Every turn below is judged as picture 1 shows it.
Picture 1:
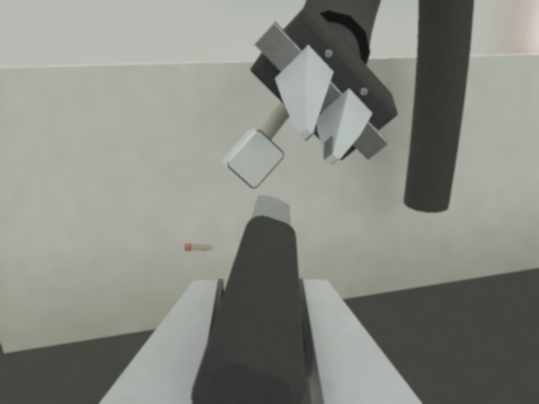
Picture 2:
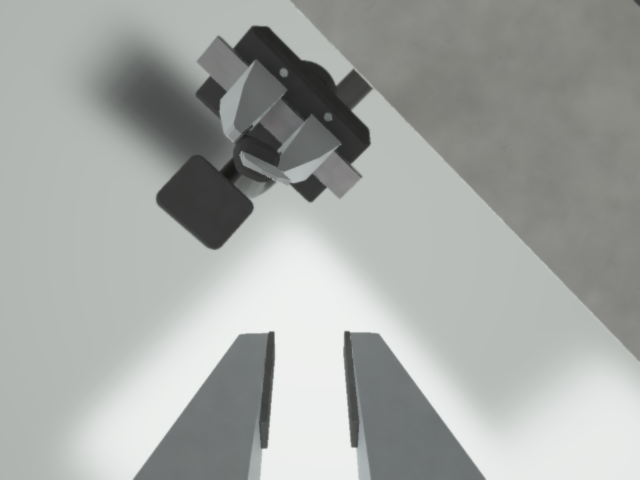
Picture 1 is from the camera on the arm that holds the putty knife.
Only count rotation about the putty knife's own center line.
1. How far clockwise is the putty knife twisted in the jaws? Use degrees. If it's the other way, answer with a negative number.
18
